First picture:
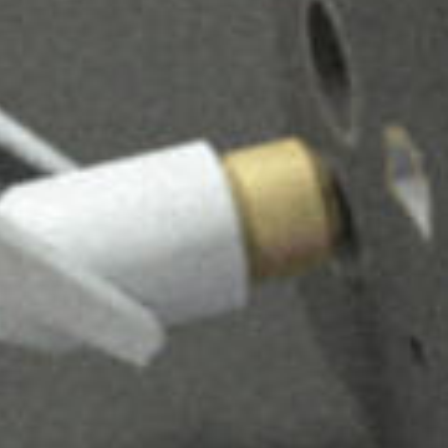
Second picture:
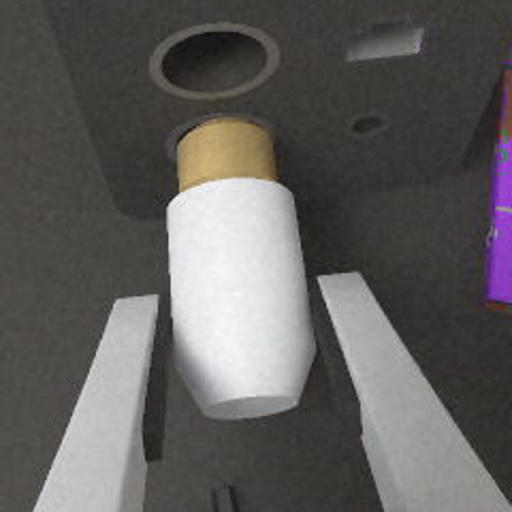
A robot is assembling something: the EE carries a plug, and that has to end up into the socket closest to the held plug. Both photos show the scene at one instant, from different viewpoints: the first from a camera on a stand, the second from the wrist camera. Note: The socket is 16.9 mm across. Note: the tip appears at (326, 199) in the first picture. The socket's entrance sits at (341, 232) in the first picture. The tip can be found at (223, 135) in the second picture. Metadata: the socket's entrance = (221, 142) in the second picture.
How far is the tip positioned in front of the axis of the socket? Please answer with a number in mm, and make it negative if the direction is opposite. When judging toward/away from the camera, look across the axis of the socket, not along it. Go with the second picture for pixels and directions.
+6.1

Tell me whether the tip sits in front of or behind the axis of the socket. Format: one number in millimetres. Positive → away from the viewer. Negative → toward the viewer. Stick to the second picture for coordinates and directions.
-6.1

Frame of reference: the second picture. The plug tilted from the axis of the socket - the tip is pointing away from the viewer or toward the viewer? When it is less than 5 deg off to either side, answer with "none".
none

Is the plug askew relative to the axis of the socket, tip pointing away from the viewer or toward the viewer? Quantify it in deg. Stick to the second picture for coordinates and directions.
0 deg

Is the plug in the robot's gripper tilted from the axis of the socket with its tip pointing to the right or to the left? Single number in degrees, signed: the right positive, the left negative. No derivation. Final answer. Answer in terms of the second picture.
+1
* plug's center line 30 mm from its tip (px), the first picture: (99, 255)
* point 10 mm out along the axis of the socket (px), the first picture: (268, 251)
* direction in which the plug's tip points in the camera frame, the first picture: [0.95, -0.26, 0.20]
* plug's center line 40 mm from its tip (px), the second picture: (246, 368)
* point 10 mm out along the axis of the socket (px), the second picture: (227, 191)
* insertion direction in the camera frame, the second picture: [-0.13, -0.81, 0.57]
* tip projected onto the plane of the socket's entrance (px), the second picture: (222, 125)
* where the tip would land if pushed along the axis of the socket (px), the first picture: (340, 195)
